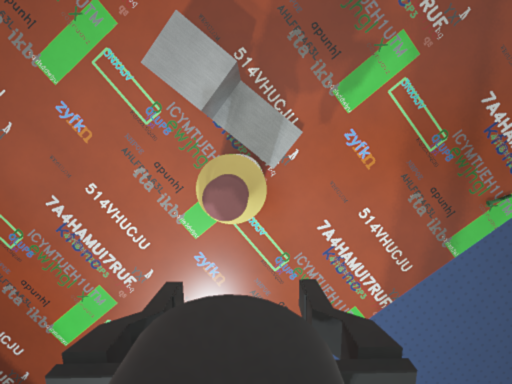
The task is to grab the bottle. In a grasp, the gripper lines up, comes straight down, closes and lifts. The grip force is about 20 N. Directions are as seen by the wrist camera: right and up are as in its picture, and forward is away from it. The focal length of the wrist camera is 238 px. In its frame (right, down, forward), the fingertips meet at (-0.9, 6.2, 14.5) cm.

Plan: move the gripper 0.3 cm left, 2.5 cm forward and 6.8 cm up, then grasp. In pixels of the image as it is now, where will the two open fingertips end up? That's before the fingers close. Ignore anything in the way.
(191, 184) and (288, 183)

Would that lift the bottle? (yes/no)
yes
